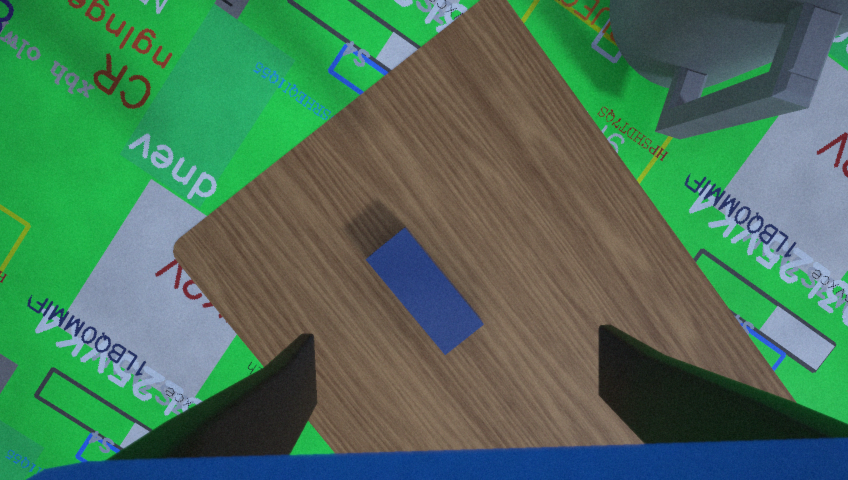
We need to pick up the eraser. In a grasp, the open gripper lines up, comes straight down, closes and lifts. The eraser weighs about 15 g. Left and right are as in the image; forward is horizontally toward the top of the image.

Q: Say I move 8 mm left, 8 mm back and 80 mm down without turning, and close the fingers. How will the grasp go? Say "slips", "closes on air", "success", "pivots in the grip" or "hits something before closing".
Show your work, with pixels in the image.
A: Open fingertips: (338, 325) and (518, 320)
Their height above the table: 6 mm
Way in: clear.
The fingers overlap it by 7 mm from their tips.
Width at the pads: 35 mm
Once gripped, the pads press on it head-on.
Weight: about 15 g
Center of mass: (425, 289), 19 mm horizontally from the middle of where it's gripped
The pads can hold that.
Answer: success

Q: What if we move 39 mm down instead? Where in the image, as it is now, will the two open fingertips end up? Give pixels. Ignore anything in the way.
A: (338, 332) and (559, 326)

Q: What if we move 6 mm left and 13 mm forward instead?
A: (296, 327) and (581, 319)
